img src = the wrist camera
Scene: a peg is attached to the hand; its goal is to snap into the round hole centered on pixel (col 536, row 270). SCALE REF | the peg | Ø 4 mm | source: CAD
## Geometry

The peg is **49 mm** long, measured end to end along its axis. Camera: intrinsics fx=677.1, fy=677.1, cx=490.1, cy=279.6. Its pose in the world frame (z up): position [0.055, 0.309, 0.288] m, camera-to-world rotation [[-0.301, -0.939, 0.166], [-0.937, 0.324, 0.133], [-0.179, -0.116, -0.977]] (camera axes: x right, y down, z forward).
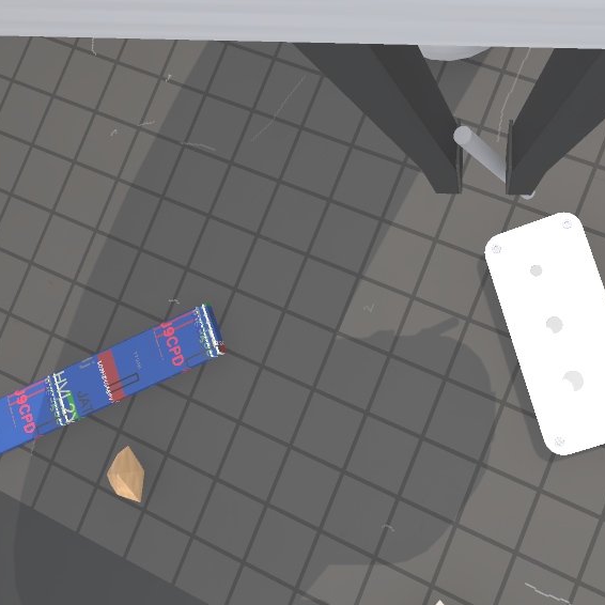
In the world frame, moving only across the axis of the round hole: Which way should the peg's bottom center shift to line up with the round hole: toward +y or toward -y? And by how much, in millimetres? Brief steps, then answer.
Move to the right ≈ -8.0 mm, along [-0.31, -0.95, 0.00]
Move toward the bottom of the picture ≈ 9.9 mm, along [-0.95, 0.31, 0.00]
y: -8.0 × -0.95 + 9.9 × 0.31 = 10.7 mm
=> 10.7 mm +y
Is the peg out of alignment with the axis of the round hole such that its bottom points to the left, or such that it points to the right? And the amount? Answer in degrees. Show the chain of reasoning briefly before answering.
Bottom at [527, 192]
30 mm back along its center line: [492, 160]
If it were straight, that would be at [511, 161]
The difference has a component of 20.1 px to the left
At about 4.21 px/mm, that's 20.1 / 4.21 = 4.8 mm
Its back end leans asin(4.8 / 30) = 9° that way, so its bottom points to the right
=> 9° right
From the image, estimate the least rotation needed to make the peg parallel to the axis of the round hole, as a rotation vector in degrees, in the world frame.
[8, -4, 0]
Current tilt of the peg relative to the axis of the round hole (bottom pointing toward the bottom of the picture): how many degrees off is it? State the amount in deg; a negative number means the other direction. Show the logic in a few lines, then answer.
Bottom at [527, 192]
30 mm back along its center line: [492, 160]
If it were straight, that would be at [511, 161]
The difference has a component of 1.6 px toward the top of the picture
At about 4.14 px/mm, that's 1.6 / 4.14 = 0.4 mm
Its back end leans asin(0.4 / 30) = 1° that way, so its bottom points toward the bottom of the picture
=> +1
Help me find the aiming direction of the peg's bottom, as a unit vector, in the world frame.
[-0.06, -0.15, -0.99]
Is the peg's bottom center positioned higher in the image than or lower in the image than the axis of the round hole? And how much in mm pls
9.9 mm higher
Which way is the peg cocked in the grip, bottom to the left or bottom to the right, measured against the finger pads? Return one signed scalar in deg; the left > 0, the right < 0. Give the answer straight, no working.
-20
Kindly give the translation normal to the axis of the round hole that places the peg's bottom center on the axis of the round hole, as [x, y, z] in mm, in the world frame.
[-7.0, 10.6, 0.0]
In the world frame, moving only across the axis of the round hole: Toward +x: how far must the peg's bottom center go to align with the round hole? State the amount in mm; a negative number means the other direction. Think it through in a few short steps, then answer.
Move to the right ≈ -8.0 mm, along [-0.31, -0.95, 0.00]
Move toward the bottom of the picture ≈ 9.9 mm, along [-0.95, 0.31, 0.00]
x: -8.0 × -0.31 + 9.9 × -0.95 = -6.9 mm
=> -6.9
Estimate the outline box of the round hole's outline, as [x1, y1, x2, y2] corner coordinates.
[530, 264, 542, 276]
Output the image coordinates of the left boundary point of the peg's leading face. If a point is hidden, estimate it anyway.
[521, 192]
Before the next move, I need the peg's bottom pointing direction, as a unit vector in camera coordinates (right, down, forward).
[0.33, 0.12, 0.93]
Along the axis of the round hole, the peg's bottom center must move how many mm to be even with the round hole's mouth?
Unclear when looking along the axis: about 83 to 111 mm. A side view would help.
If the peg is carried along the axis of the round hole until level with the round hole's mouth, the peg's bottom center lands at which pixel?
[555, 245]
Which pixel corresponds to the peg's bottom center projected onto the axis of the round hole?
[499, 228]
